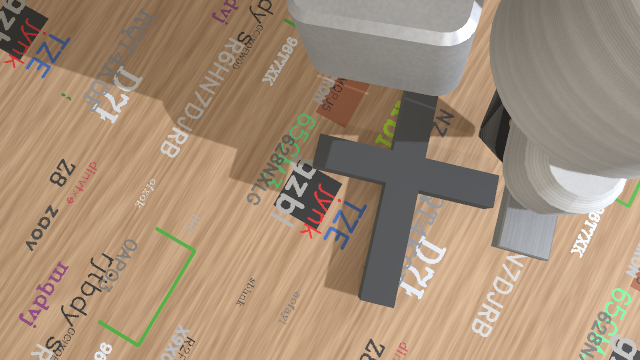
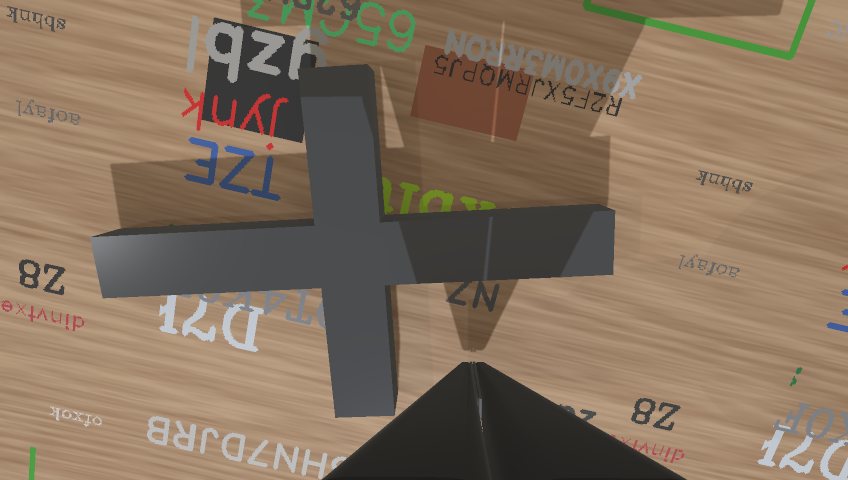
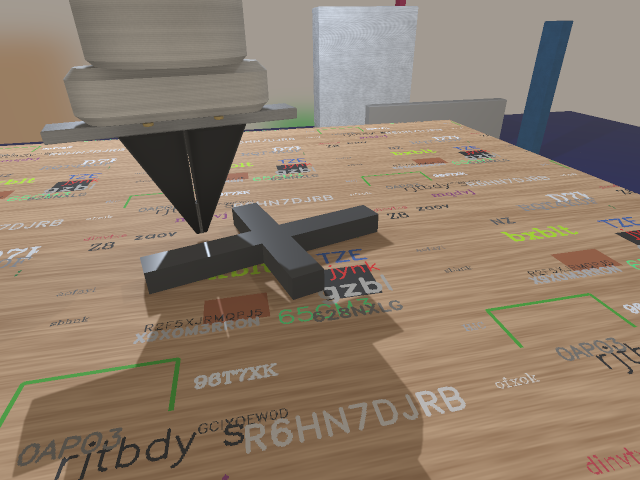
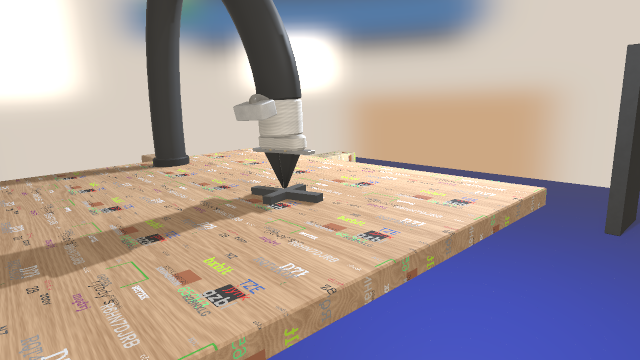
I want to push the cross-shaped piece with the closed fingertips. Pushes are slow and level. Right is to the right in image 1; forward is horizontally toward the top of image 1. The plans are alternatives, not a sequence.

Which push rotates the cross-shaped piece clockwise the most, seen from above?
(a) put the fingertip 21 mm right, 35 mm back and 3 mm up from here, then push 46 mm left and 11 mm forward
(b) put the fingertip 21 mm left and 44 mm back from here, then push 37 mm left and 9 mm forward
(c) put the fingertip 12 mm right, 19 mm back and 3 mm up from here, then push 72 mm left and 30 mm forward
(b)

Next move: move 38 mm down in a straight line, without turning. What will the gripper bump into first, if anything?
The table

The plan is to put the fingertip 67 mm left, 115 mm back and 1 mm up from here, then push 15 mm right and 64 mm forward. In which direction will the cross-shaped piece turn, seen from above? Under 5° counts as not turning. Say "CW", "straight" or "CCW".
straight

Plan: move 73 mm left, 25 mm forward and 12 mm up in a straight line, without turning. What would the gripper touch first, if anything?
The cross-shaped piece

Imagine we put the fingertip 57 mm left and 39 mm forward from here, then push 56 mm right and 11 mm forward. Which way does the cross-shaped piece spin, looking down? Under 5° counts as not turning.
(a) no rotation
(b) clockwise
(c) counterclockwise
b

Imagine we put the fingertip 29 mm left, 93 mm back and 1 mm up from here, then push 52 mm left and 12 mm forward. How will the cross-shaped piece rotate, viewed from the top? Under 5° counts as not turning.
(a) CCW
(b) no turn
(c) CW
c
